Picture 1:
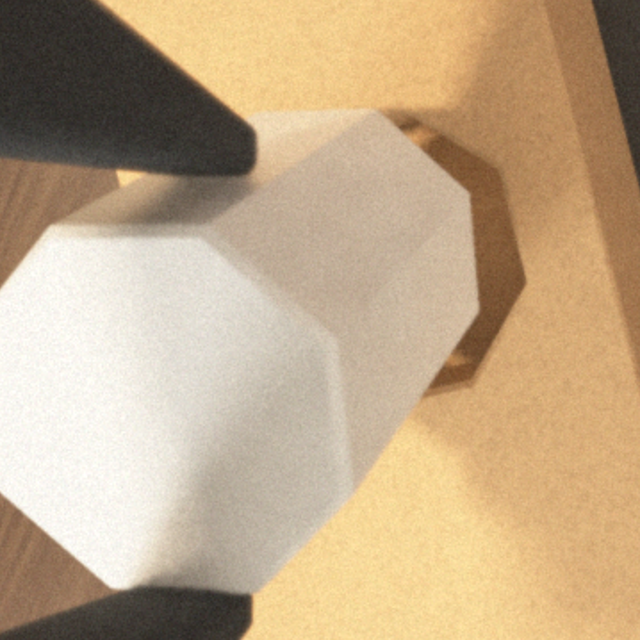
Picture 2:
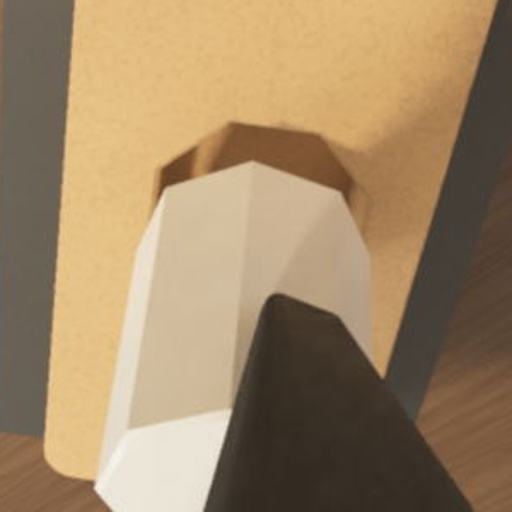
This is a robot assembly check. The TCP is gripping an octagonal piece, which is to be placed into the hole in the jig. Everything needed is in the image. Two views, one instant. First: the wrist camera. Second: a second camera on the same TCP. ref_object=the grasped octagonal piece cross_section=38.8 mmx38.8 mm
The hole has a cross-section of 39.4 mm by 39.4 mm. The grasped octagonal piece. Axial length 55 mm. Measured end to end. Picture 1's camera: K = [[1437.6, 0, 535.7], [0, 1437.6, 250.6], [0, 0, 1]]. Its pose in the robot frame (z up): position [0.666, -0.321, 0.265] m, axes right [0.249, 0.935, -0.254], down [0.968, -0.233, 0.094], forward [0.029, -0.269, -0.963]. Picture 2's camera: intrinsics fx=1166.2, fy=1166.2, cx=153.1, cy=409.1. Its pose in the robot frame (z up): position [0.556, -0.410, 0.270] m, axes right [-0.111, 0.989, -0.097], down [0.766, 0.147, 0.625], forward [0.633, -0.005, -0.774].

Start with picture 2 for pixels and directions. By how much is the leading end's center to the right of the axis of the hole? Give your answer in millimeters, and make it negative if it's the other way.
-0.5
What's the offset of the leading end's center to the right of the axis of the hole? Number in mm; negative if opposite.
-0.5
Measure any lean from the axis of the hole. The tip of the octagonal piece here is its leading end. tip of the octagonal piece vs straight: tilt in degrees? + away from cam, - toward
-12.1°
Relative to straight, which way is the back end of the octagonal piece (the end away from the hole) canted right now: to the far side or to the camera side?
Far side
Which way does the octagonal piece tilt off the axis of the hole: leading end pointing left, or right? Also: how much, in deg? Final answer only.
right, 1.1°
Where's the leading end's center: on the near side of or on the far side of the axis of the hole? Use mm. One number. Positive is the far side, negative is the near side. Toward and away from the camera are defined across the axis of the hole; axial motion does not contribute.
-2.7
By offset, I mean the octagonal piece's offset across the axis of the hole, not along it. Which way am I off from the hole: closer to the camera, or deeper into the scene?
Closer to the camera.
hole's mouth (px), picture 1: (382, 259)
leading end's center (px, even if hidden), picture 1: (334, 251)
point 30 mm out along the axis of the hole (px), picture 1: (294, 283)
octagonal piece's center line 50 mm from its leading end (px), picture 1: (175, 398)
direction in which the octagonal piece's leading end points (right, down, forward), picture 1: [0.19, -0.29, 0.94]
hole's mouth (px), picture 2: (256, 224)
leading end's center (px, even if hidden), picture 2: (252, 250)
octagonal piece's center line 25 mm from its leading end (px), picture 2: (243, 353)
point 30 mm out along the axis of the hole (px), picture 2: (251, 312)
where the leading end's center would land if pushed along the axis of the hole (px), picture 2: (255, 212)
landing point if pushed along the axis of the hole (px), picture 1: (372, 242)
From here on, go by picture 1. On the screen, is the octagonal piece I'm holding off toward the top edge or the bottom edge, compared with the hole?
top
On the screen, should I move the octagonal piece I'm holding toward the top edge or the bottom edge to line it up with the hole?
bottom
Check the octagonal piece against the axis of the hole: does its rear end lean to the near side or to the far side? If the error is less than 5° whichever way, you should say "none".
none
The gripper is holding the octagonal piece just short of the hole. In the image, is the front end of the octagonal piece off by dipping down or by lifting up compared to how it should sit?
up
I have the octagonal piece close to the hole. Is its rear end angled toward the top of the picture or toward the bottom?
Bottom
